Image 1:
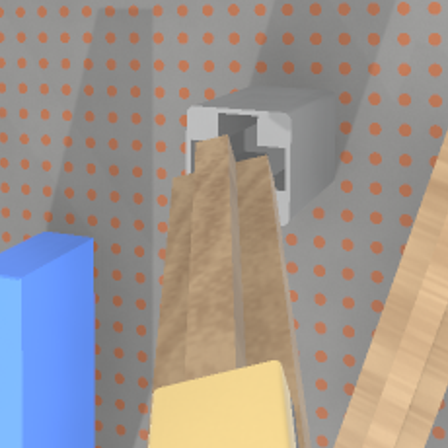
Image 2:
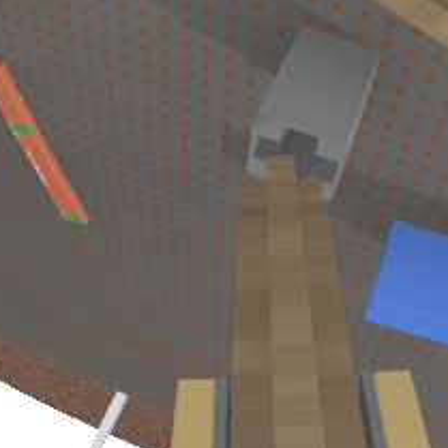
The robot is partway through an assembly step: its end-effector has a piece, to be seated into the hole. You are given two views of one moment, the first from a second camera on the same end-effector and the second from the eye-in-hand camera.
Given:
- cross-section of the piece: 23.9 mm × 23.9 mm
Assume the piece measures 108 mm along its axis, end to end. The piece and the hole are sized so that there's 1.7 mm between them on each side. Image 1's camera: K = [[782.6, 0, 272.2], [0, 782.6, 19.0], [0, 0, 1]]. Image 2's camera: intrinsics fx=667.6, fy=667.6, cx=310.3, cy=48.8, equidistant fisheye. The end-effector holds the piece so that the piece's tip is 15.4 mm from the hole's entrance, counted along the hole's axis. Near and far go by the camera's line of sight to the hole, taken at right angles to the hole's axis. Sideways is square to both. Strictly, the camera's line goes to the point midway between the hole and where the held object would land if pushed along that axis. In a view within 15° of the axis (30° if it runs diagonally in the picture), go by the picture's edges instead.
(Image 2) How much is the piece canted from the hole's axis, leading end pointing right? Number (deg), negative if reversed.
-13
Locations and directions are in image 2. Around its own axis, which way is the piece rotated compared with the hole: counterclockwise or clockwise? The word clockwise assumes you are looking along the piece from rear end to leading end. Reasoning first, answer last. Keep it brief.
Across its leading end, its midline runs from [240, 192] to [320, 189]
Matched to the hole, that would run from [241, 184] to [319, 196]
So it's rolled about 12° counterclockwise
So: counterclockwise
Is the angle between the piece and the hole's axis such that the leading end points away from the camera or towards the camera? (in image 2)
away
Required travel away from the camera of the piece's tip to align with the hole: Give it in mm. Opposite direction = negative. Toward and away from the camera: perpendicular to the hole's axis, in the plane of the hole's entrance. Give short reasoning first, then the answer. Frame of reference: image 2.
Image 2: leading end at [280, 191], hole at [294, 159]
Image 1: leading end at [224, 180], hole at [236, 164]
Let g be the gap along the axis, d the offset away from image 2's camera, and s the offset to the right in image 2
s ≈ -0.2 mm
In image 2 it looks 10.2 mm out along the axis: 0.78 g + 0.63 d = 10.2
In image 1 it looks 1.6 mm across the axis (down is positive): -0.63 d + 0.78 s = 1.6
Solving: g = 15.3 mm, d = -2.8 mm
So: +2.8
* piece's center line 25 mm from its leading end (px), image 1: [225, 239]
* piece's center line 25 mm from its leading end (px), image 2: [283, 239]
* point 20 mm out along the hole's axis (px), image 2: [274, 207]
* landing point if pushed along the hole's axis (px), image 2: [296, 154]
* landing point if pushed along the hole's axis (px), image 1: [246, 166]
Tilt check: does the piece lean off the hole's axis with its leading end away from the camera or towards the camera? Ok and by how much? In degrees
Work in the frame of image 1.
11° away
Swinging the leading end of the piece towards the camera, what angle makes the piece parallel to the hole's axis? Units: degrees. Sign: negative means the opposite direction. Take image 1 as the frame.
+11
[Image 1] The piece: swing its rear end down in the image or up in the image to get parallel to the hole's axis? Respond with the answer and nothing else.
up
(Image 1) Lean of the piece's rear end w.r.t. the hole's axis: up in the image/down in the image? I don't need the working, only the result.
down
